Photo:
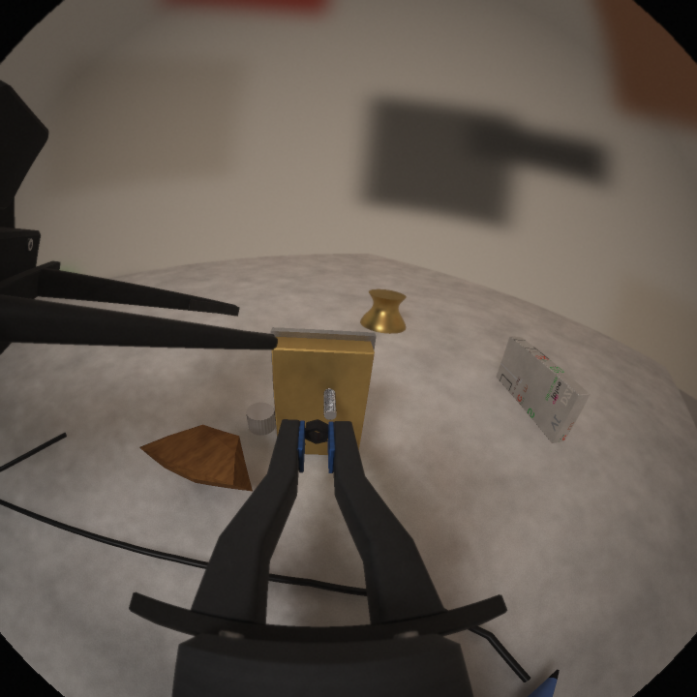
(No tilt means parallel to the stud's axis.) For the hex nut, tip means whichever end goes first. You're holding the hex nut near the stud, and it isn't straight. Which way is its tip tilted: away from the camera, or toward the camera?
toward
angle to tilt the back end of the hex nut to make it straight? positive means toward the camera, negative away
+7°
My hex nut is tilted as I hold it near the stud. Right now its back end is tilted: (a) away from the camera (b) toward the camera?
a
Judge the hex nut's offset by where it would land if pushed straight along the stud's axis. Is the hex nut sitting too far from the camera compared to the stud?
No
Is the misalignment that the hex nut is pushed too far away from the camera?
No
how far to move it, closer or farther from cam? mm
farther, 2.5 mm
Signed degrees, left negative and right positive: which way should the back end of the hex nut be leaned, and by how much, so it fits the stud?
+7°
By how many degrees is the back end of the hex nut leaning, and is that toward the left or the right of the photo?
7°, toward the left.
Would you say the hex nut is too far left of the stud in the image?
Yes
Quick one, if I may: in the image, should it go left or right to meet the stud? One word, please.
right
